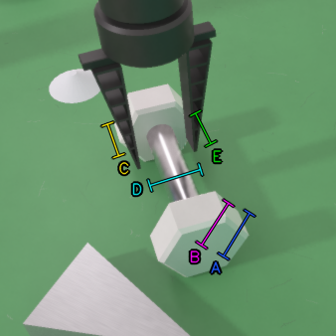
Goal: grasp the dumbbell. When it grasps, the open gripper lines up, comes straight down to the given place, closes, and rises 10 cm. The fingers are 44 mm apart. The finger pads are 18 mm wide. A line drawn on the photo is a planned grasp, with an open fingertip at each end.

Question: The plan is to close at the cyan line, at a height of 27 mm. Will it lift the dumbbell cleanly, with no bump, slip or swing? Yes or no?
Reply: Yes
